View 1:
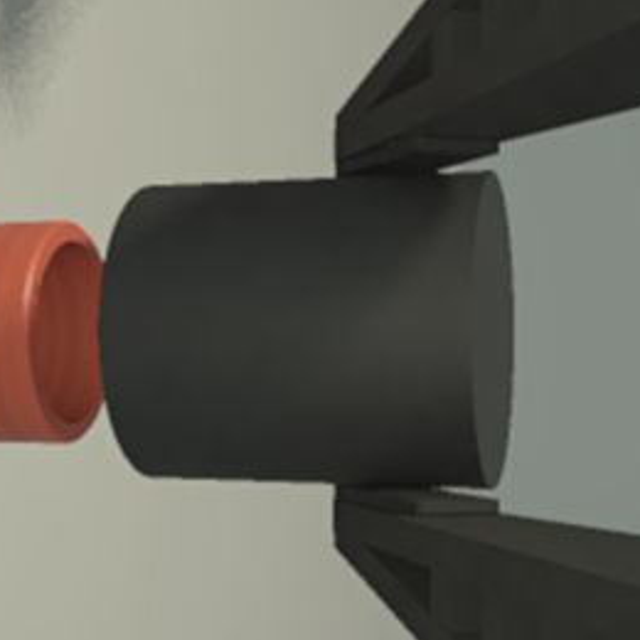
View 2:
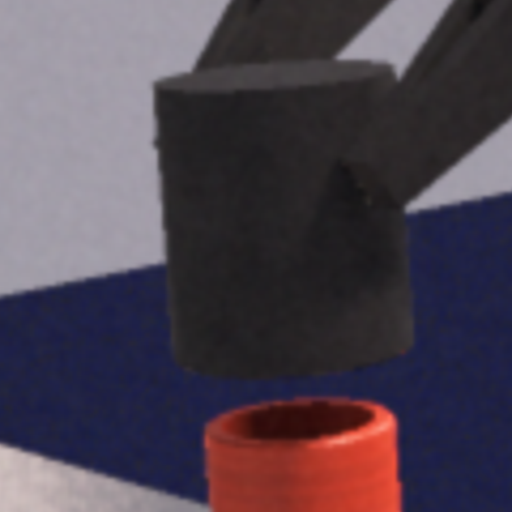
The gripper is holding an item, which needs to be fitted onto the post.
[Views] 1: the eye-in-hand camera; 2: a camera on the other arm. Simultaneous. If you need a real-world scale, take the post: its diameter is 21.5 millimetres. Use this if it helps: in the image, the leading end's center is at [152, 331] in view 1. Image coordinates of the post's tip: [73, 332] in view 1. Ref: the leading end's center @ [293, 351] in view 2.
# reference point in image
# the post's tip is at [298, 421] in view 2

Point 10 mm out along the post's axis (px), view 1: [171, 331]
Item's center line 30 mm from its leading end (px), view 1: [476, 330]
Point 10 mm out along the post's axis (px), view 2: [292, 334]
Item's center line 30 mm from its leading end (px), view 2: [274, 88]
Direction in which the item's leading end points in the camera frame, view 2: [0.07, 1.00, 0.06]
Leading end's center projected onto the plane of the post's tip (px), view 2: [298, 421]
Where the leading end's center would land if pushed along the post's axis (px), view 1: [73, 332]
